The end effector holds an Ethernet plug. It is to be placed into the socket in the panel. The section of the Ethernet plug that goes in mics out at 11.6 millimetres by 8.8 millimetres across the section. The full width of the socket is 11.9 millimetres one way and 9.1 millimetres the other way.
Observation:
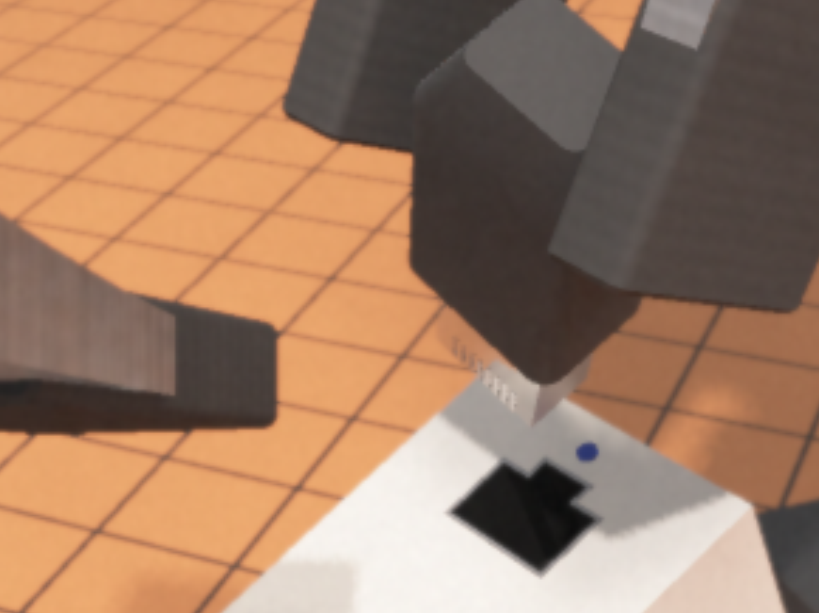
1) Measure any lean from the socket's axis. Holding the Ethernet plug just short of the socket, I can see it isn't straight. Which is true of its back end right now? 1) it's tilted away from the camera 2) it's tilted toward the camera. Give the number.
2

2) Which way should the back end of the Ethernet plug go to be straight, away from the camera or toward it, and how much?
Away from the camera, 25 degrees.

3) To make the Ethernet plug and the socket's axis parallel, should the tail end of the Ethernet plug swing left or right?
Left

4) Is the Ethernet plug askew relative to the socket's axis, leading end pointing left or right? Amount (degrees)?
12 degrees left

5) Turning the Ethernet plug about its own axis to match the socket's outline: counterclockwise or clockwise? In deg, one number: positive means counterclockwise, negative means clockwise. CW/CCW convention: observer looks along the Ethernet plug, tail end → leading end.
2

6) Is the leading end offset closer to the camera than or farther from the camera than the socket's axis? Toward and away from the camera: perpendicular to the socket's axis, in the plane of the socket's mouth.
Farther

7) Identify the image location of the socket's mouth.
[521, 516]

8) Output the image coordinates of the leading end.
[510, 359]

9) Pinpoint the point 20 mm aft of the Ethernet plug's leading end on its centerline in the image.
[527, 253]

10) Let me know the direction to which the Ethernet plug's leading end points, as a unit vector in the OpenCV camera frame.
[0.09, 0.33, 0.94]

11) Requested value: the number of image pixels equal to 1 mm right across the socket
11.4

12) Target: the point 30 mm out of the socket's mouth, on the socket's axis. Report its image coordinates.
[419, 284]

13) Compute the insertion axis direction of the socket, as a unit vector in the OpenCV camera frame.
[0.39, 0.60, 0.70]

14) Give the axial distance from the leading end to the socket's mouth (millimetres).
12.5

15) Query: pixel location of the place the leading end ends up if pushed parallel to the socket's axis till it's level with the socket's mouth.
[547, 450]

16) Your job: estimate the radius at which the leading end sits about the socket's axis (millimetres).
7.5

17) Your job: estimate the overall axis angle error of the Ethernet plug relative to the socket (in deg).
27
